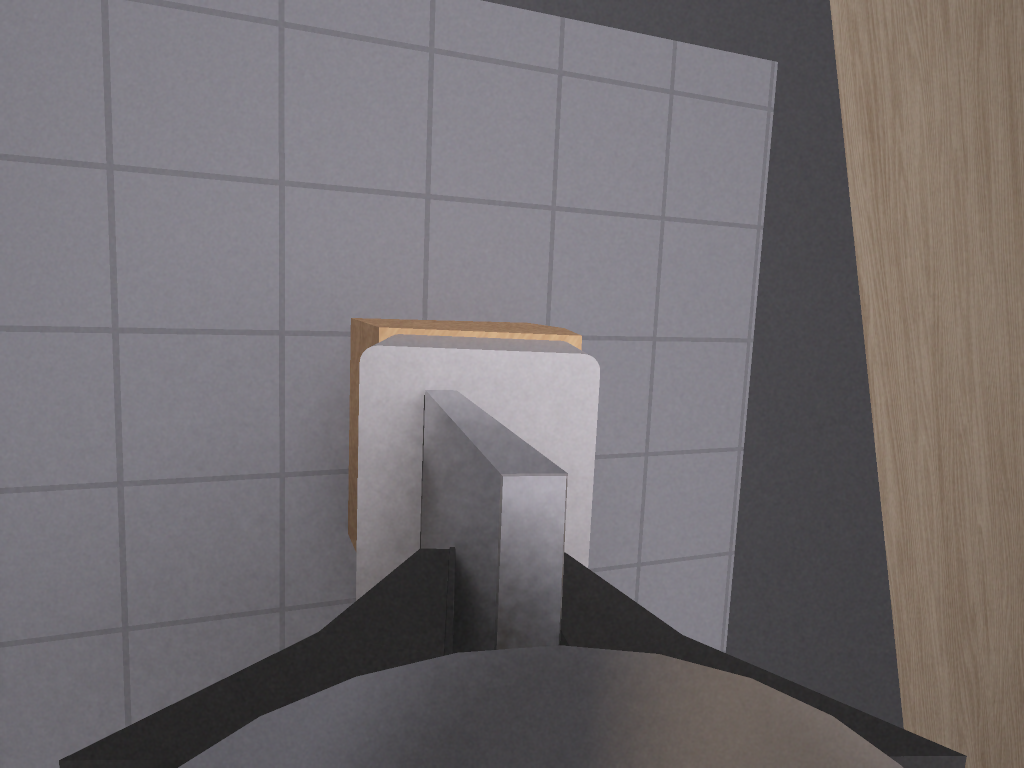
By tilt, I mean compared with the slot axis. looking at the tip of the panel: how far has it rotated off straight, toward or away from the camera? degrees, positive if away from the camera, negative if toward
+4.3°
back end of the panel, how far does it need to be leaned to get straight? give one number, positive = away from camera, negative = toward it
+4.3°
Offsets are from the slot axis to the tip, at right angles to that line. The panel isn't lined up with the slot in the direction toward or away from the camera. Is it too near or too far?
Too near
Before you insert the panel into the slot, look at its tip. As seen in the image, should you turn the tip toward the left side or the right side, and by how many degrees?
The right side, 8.8 degrees
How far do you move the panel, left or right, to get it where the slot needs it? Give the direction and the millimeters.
0.6 mm right
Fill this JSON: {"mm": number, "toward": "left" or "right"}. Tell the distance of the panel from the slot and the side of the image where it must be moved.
{"mm": 0.6, "toward": "right"}
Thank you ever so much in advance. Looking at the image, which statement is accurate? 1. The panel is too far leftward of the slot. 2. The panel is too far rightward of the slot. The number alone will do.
1
